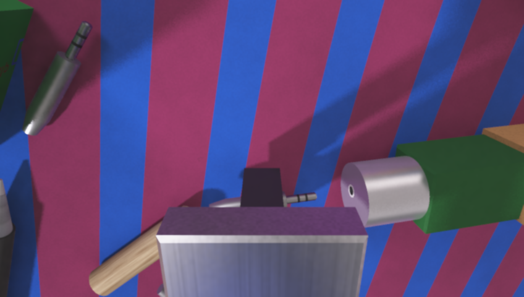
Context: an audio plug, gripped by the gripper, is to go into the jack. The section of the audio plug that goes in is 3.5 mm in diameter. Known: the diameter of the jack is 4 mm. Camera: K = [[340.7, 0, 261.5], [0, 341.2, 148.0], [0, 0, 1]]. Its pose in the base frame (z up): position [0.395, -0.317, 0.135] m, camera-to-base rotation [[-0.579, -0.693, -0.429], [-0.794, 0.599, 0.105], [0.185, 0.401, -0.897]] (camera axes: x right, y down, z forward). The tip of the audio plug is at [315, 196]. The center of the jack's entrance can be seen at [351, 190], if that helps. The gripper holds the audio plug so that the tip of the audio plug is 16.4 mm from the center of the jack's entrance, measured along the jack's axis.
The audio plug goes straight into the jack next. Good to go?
Yes. It's lined up and straight, so slide it straight in.

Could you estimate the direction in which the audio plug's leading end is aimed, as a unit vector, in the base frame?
[-0.56, -0.83, 0.00]

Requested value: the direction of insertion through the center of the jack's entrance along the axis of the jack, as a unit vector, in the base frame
[-0.56, -0.83, 0.00]

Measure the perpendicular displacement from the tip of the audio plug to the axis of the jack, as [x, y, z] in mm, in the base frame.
[0.0, 0.0, -0.2]
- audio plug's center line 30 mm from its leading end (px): [247, 205]
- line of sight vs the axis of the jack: 68 deg
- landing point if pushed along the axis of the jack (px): [351, 191]
